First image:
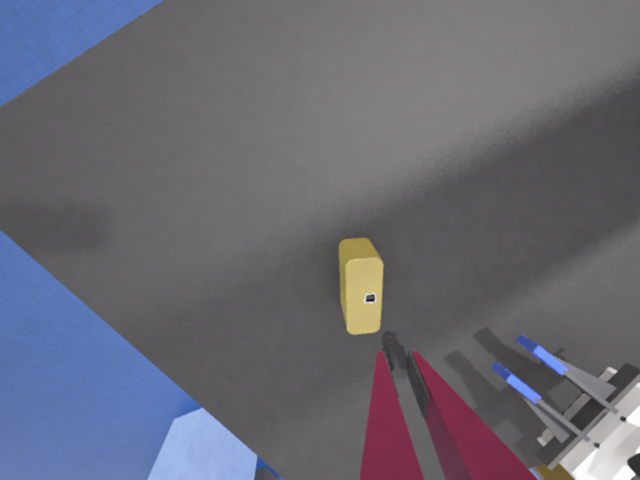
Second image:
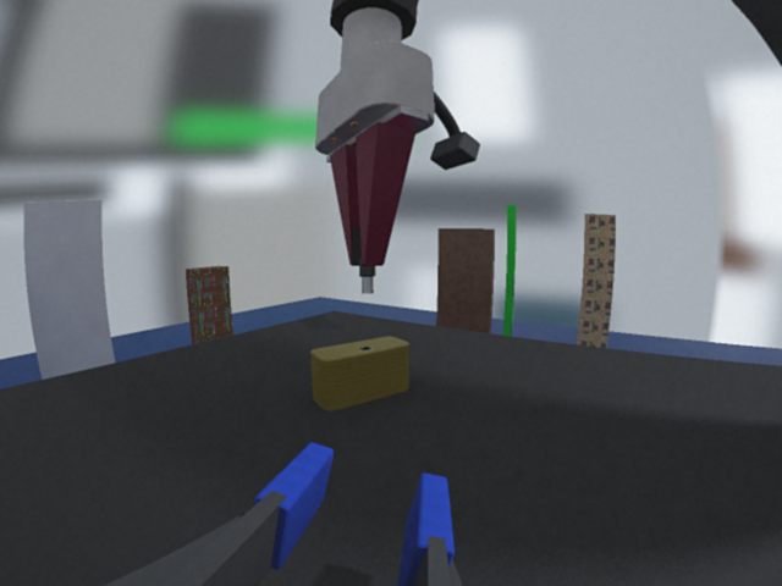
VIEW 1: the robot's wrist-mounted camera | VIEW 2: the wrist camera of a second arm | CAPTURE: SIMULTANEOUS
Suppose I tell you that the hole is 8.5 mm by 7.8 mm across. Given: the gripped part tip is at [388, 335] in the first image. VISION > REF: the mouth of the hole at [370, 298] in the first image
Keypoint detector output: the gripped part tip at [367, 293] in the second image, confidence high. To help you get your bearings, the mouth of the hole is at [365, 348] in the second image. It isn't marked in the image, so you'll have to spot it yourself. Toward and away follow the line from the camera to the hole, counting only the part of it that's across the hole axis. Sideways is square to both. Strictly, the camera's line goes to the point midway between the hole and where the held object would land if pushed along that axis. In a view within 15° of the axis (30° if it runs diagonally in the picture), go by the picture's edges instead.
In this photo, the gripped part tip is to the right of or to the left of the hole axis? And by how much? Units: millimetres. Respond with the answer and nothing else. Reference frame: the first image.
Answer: 2 mm right
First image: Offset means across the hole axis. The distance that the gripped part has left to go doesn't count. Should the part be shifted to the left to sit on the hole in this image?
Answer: Yes
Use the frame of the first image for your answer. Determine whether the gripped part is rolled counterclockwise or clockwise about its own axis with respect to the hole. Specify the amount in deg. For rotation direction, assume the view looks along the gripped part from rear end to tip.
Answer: Can't tell exactly from this view: probably between 41.0° clockwise and 11.0° clockwise. I'd look again from closer, or from another side.
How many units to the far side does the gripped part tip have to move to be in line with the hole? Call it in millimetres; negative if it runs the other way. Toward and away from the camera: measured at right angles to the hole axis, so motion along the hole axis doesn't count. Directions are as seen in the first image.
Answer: +1
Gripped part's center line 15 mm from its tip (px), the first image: [393, 353]
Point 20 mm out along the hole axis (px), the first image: [377, 315]
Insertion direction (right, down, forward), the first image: [-0.07, -0.41, 0.91]
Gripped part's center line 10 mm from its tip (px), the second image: [367, 279]
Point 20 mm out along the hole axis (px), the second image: [365, 322]
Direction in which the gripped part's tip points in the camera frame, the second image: [0.02, 1.00, 0.01]
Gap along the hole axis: 41 mm
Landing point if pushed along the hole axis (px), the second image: [368, 348]
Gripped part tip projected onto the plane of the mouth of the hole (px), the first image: [372, 296]
